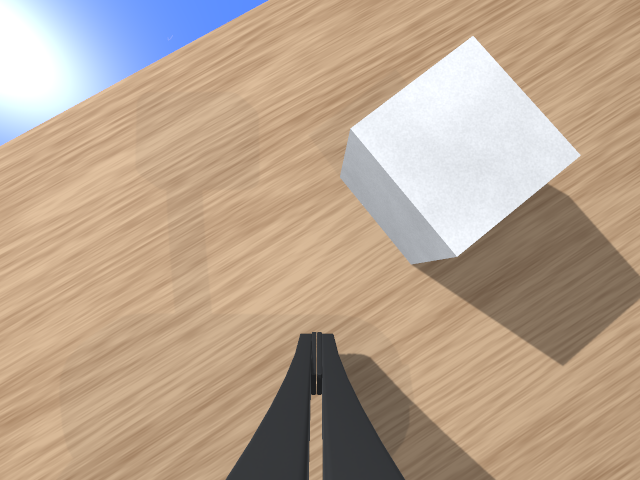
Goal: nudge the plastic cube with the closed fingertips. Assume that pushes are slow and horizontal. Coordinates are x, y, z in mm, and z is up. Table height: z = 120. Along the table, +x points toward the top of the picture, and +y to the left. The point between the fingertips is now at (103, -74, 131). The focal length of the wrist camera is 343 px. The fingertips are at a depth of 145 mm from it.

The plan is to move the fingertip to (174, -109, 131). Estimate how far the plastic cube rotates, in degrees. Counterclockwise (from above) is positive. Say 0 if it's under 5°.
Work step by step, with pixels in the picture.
The push goes from (316, 341) to (395, 178).
In the picture, it goes mostly up.
The center of mass is at (437, 168). Projected to the push's height, it's at (424, 179).
The push's line passes left of the center of mass.
Pushing up, left of the center of mass, turns it clockwise.
Answer: -12

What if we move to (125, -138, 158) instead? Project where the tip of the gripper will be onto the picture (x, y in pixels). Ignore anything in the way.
(498, 290)

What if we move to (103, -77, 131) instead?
(323, 341)

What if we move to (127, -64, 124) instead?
(295, 282)
